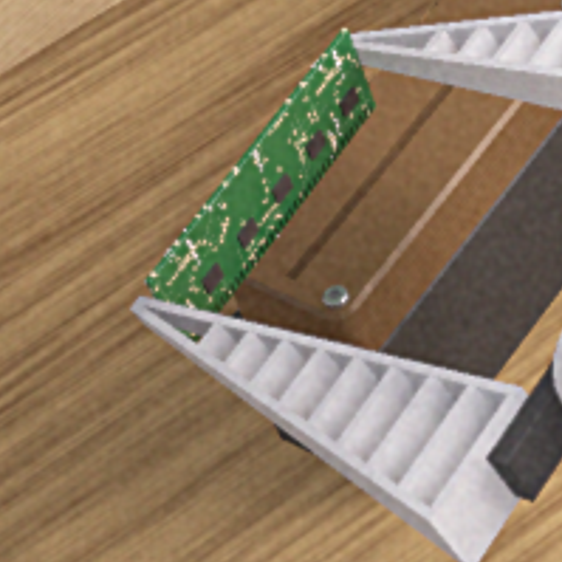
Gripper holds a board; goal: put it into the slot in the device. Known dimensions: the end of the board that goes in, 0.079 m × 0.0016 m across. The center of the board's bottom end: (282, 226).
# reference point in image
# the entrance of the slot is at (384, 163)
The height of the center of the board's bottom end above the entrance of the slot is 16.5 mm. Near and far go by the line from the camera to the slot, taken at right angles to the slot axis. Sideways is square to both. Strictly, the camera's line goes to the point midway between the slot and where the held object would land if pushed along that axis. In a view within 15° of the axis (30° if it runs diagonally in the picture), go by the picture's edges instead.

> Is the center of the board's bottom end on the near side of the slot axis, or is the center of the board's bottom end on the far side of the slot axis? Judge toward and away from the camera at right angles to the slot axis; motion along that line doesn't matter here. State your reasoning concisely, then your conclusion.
Bottom at (282, 226), slot at (384, 163)
Gap along the axis ≈ 16.5 mm
Pushed straight in, it lands at (298, 268)
Its miss has a component of 70.7 px to the near side
Scale that way ≈ 3.05 px/mm
Offset = 70.7 / 3.05 = 23.2 mm
=> Near side
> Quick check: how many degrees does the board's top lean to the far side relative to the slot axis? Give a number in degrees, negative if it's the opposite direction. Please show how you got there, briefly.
If it were straight, the board would be seen about 41° from end-on
It's seen about 36° from end-on
Its top leans 41 - 36 = 5° to the near side, so its bottom points to the far side
=> -5
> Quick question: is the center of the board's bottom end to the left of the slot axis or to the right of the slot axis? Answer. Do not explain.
Left
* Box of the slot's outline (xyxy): [285, 54, 478, 279]
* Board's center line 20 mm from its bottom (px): (261, 180)
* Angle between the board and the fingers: 69 degrees
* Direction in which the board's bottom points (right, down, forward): [0.08, 0.55, 0.83]
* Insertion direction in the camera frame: [0.08, 0.62, 0.78]
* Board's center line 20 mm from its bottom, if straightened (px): (262, 174)
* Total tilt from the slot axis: 5 degrees
